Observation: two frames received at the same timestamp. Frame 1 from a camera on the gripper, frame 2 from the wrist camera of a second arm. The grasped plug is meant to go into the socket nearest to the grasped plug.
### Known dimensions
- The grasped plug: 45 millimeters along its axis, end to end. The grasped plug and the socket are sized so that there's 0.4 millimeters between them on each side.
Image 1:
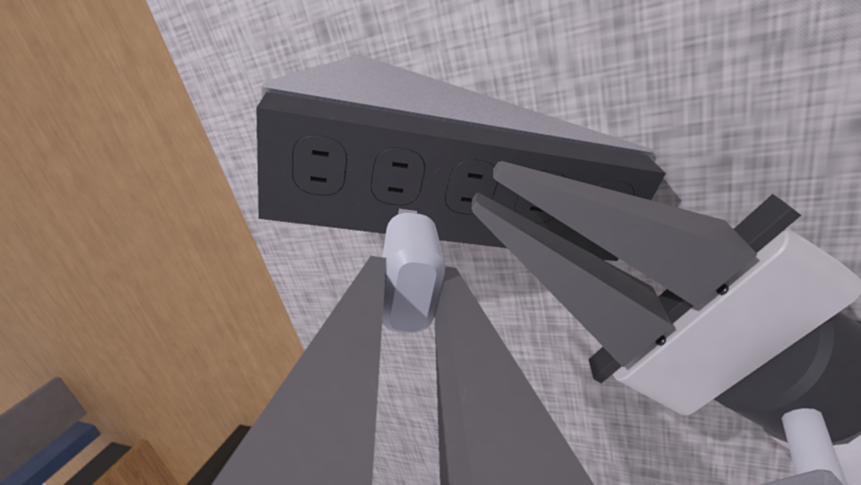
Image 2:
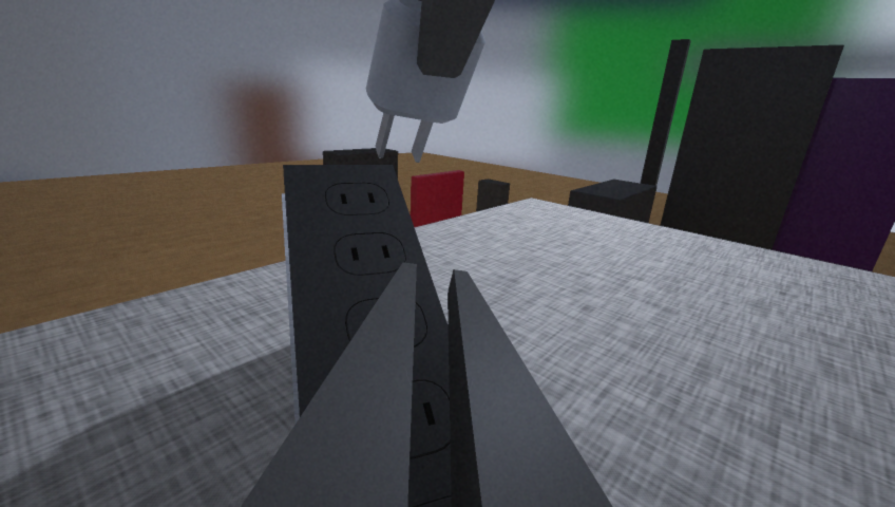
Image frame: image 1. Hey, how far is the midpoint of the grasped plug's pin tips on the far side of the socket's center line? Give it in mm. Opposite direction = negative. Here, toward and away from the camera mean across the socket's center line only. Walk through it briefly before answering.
Image 1: leading end at (404, 227), socket at (397, 177)
Image 2: leading end at (397, 155), socket at (370, 252)
Let g be the gap along the axis, d the offset away from image 1's camera, and s the offset to the right in image 1
s ≈ 1.6 mm
In image 1 it looks 17.8 mm out along the axis: 0.47 g + 0.88 d - 0.01 s = 17.8
In image 2 it looks 33.3 mm out along the axis: 0.68 g - 0.33 d - 0.66 s = 33.3
Solving: g = 47.9 mm, d = -5.4 mm
Answer: -5.4
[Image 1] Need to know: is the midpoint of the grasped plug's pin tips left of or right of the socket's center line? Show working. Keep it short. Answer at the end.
Leading end at (404, 227), socket at (397, 177)
Gap along the axis ≈ 48.0 mm
Pushed straight in, it lands at (400, 167)
Its miss has a component of 3.6 px right
Scale that way ≈ 2.23 px/mm
Offset = 3.6 / 2.23 = 1.6 mm
Answer: Right
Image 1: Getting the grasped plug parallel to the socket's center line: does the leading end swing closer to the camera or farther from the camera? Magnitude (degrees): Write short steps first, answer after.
If it were straight, the grasped plug would be seen about 34° from end-on
It's seen about 26° from end-on
Its back end leans 34 - 26 = 8° closer to the camera, so its leading end points farther from the camera
Answer: Closer, 8°
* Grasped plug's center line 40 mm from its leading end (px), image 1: (411, 289)
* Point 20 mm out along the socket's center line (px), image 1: (399, 200)
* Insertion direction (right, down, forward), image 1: [-0.08, -0.59, 0.80]
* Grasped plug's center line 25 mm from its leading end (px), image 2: (418, 83)
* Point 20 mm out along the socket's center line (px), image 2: (374, 217)
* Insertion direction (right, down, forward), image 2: [-0.21, 0.68, 0.71]
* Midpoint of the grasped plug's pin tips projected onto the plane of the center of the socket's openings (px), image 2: (383, 252)
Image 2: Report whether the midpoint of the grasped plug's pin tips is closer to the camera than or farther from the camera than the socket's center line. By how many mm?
Farther, 1.0 mm
